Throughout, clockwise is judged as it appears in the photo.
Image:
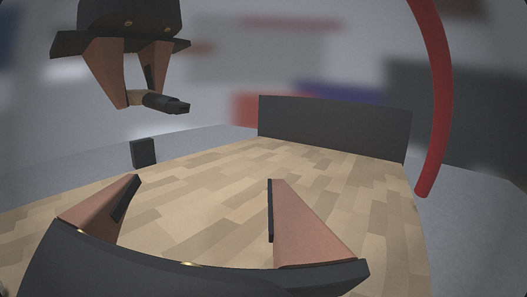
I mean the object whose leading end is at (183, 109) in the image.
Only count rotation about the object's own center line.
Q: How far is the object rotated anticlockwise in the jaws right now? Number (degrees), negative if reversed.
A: -6
